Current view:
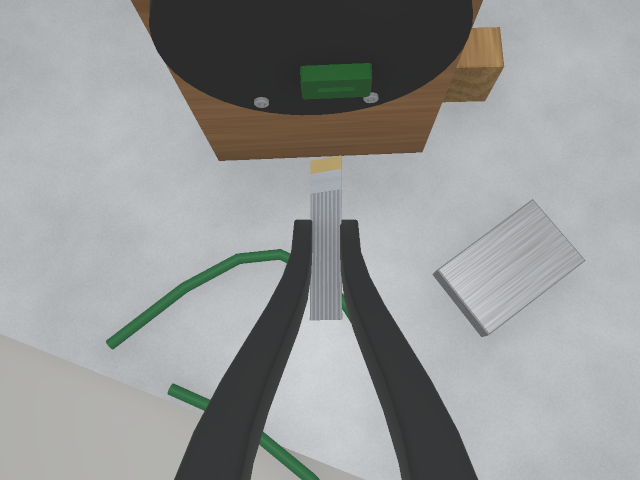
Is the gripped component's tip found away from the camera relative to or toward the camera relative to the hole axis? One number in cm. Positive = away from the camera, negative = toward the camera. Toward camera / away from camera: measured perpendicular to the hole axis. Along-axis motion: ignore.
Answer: -0.33
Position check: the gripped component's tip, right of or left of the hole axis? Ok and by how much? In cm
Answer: Left, 0.41 cm
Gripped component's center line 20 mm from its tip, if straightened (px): (328, 225)
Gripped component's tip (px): (325, 158)
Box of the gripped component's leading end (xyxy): [310, 155, 341, 161]
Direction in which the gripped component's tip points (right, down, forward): [0.00, -0.98, 0.19]
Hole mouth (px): (336, 89)
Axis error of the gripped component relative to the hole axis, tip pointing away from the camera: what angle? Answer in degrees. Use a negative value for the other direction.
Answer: -2.7
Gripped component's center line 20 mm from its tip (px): (325, 226)
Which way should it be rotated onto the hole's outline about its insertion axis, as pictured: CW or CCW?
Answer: CW
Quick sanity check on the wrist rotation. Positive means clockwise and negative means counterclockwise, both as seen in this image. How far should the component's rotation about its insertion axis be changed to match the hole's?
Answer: 28.3°
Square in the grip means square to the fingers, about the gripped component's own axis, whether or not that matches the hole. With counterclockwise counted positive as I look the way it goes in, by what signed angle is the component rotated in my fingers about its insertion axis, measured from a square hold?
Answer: 29.1°
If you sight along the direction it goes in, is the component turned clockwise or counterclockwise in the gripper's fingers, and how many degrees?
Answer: Counterclockwise, 29.1 degrees
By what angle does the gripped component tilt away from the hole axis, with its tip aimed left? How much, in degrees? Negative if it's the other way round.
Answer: -2.3
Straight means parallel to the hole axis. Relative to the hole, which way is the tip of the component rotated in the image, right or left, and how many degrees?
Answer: Right, 2.3 degrees
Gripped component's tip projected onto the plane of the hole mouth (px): (322, 84)
